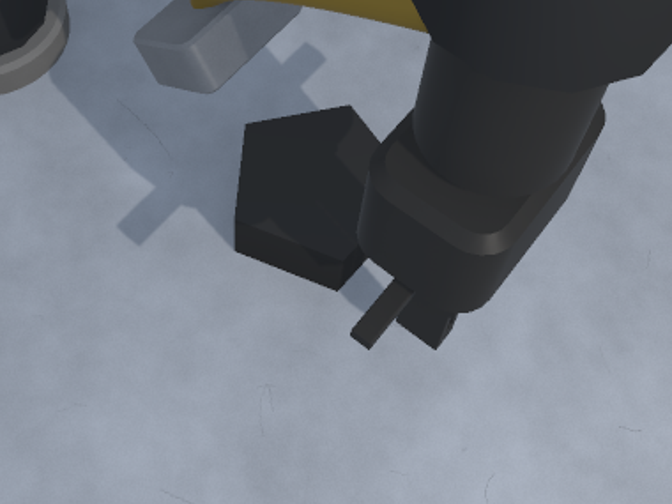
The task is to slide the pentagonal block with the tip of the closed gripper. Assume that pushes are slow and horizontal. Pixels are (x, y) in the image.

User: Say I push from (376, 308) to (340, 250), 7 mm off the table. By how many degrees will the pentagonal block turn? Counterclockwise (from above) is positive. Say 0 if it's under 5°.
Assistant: 0
